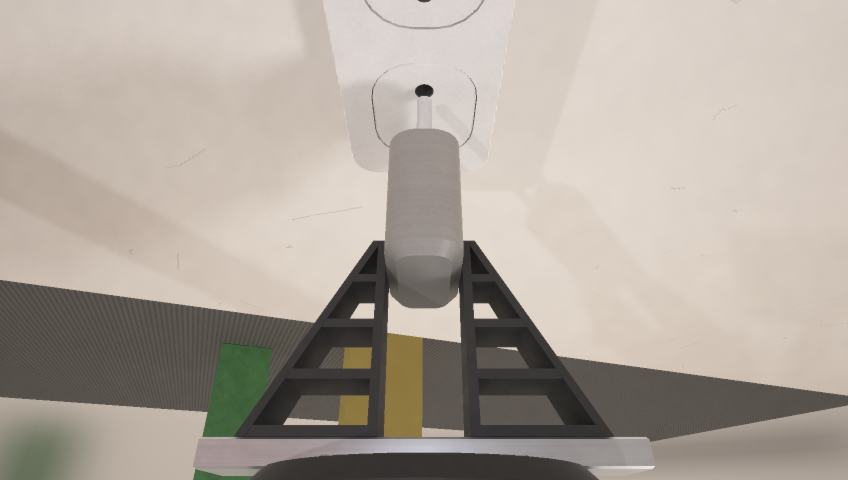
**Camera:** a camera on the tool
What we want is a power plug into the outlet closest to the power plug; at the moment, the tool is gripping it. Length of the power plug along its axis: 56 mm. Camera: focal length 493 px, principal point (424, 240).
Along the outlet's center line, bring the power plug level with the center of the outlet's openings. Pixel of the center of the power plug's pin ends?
(424, 114)
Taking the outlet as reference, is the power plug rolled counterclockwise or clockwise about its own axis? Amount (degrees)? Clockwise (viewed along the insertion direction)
0 degrees
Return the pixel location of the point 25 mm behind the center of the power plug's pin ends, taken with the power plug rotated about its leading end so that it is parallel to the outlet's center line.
(424, 187)
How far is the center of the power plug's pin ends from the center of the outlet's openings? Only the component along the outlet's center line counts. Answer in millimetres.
3.8 mm
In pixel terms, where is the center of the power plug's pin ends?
(424, 122)
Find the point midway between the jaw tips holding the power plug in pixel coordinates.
(423, 252)
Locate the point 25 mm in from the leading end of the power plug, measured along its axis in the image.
(424, 188)
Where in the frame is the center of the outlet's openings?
(424, 114)
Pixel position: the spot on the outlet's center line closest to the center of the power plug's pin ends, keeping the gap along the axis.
(424, 123)
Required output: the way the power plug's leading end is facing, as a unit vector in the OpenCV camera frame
[0.00, -0.87, 0.50]
